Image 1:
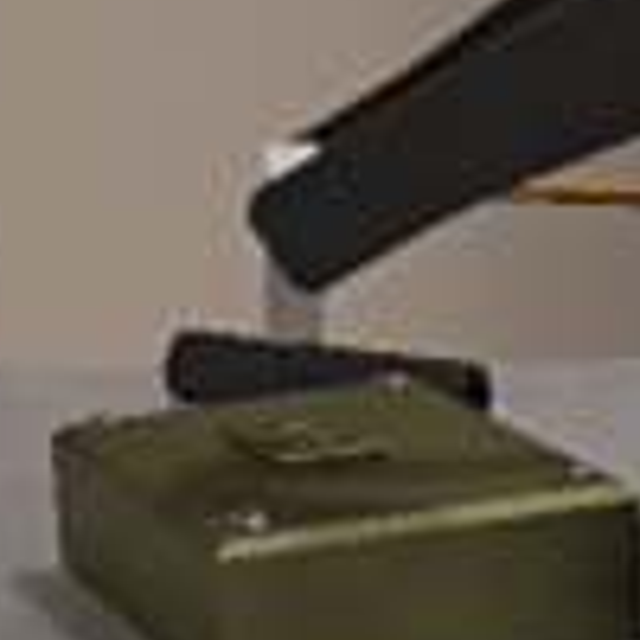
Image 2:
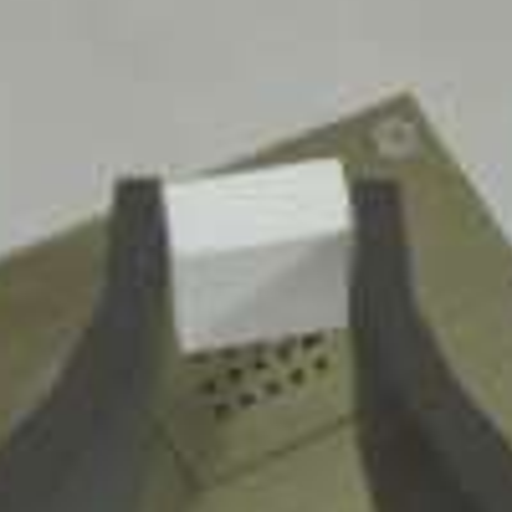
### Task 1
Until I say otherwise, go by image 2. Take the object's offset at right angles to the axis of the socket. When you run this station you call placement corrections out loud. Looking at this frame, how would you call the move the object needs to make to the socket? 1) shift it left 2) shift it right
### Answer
2
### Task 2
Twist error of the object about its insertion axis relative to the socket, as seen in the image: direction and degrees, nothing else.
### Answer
clockwise 18°
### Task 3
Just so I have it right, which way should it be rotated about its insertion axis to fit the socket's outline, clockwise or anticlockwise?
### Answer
Anticlockwise
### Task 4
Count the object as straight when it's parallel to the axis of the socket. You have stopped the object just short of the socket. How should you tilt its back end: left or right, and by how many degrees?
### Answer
Right, 6°
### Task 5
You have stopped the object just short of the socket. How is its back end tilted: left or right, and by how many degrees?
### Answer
Left, 6°
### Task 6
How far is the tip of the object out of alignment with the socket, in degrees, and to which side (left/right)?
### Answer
6 degrees, right
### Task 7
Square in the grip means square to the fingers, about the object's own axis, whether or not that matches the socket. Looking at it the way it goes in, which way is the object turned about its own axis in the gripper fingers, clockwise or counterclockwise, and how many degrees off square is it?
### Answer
10° counterclockwise
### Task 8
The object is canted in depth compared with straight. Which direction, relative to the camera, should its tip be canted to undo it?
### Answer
Toward the camera
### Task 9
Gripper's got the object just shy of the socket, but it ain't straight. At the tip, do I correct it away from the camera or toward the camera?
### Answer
Toward
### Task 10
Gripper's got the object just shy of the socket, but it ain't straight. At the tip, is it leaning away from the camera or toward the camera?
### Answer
Away
